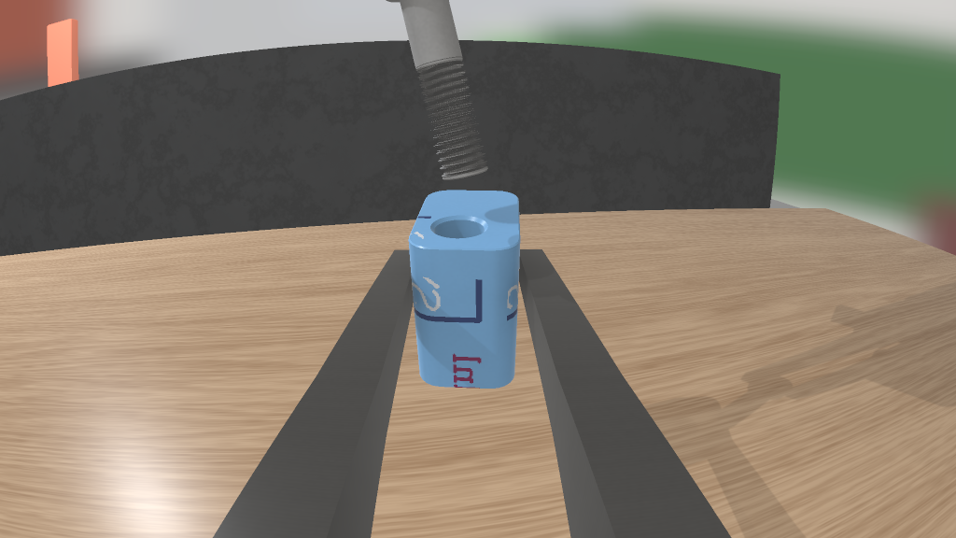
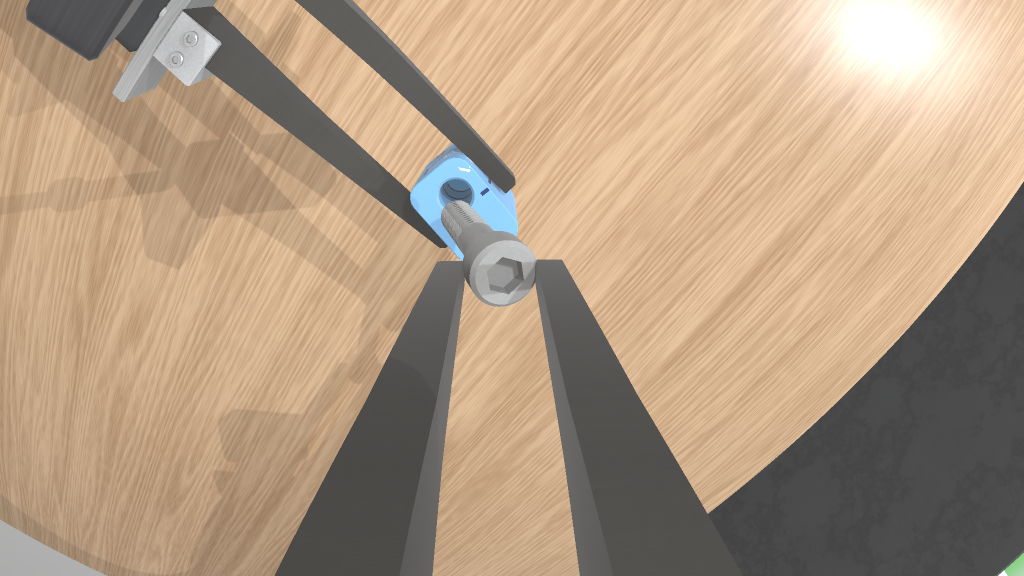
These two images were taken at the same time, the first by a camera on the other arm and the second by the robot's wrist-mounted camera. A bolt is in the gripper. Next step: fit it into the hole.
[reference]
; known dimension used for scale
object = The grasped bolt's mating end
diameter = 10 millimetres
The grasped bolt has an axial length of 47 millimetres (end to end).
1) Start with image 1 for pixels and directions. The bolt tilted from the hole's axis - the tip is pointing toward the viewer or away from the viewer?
Toward

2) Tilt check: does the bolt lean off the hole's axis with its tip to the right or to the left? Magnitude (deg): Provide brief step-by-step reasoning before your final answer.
Tip at (465, 174)
30 mm back along its center line: (432, 33)
If it were straight, that would be at (463, 27)
The difference has a component of 32.3 px to the left
At about 5.12 px/mm, that's 32.3 / 5.12 = 6.3 mm
Its rear end leans asin(6.3 / 30) = 12° that way, so its tip points to the right
Final answer: 12° right

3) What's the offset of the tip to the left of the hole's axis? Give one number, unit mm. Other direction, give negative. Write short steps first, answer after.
Tip at (465, 174), hole at (459, 226)
Gap along the axis ≈ 10.2 mm
Pushed straight in, it lands at (466, 220)
Its miss has a component of 7.3 px to the right
Scale that way ≈ 4.75 px/mm
Offset = 7.3 / 4.75 = 1.5 mm
Final answer: -1.5

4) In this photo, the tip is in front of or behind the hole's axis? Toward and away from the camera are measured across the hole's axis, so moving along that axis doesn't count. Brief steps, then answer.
Image 1: tip at (465, 174), hole at (459, 226)
Image 2: tip at (456, 215), hole at (455, 196)
Let g be the gap along the axis, d the offset away from image 1's camera, and s the offset to the right in image 1
s ≈ 1.5 mm
In image 1 it looks 10.6 mm out along the axis: 0.92 g + 0.4 d = 10.6
In image 2 it looks 2.0 mm across the axis (right is positive): 0.87 d - 0.49 s = 2.0
Solving: g = 10.2 mm, d = 3.1 mm
Final answer: Behind
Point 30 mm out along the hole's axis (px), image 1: (456, 81)
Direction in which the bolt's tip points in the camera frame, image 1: [0.22, 0.93, 0.29]
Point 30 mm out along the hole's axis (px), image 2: (446, 226)
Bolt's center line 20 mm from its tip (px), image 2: (473, 236)
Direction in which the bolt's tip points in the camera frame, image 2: [-0.31, -0.39, 0.87]
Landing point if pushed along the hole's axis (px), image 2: (458, 206)

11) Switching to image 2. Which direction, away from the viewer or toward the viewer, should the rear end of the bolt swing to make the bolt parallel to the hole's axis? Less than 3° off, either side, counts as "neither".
Away

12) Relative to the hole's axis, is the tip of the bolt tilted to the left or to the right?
Left

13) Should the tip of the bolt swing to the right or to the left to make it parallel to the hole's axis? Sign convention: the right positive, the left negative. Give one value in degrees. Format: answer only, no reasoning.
16

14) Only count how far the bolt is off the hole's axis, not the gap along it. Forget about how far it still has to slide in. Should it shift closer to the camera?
Yes

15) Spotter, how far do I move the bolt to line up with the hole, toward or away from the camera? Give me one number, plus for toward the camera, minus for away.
+2.9 mm
